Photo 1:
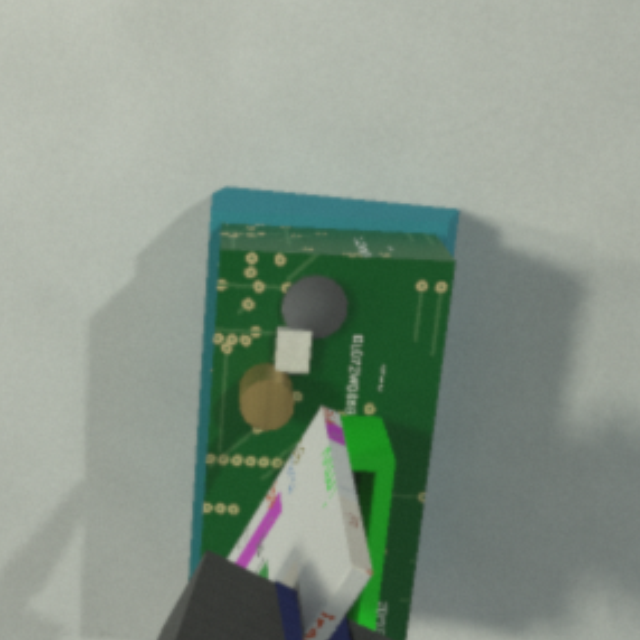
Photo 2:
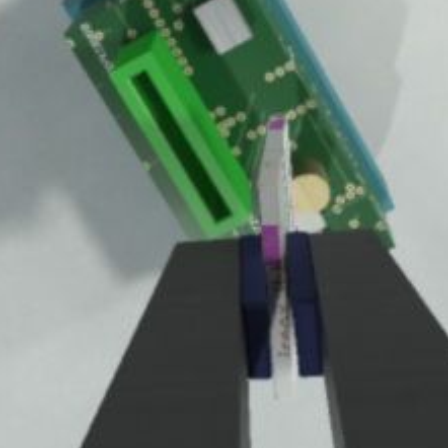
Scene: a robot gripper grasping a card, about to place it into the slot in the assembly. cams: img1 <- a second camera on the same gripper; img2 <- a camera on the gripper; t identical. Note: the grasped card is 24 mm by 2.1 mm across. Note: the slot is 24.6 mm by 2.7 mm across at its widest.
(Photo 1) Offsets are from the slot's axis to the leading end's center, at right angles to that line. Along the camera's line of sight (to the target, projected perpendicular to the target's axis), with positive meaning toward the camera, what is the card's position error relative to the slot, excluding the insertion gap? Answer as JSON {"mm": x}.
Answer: {"mm": 13.3}
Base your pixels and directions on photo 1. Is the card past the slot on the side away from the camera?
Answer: No
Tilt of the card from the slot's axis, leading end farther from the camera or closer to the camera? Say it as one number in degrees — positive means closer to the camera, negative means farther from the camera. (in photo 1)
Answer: 6
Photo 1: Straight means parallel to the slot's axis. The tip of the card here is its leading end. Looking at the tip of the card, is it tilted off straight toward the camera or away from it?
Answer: Toward
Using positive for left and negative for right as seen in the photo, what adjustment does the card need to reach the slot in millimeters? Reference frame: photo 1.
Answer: -7.5 mm
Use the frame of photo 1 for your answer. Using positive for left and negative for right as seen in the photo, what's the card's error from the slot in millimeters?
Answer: +7.5 mm
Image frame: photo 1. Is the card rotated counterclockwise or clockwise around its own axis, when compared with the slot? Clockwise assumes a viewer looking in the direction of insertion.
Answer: clockwise
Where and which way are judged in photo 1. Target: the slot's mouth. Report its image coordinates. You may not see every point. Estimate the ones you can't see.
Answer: [353, 568]
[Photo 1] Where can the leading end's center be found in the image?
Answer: [276, 496]
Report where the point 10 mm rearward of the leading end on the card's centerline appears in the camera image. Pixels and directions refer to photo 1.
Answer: [280, 543]
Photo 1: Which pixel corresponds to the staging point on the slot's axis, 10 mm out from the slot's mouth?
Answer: [361, 608]
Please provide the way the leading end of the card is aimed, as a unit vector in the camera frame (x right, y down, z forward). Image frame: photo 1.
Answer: [0.07, -0.44, 0.90]
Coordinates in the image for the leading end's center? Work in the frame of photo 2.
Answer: [285, 200]
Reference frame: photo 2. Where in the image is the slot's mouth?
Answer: [180, 148]
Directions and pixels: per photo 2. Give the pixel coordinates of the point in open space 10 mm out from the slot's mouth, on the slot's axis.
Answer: [176, 174]
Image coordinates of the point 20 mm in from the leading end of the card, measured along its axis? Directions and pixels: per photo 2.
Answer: [280, 254]
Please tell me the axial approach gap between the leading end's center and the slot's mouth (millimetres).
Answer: 6.6
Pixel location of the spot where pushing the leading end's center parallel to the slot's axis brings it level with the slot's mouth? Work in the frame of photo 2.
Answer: [283, 182]
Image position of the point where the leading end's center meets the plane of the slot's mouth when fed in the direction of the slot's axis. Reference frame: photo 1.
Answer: [274, 473]
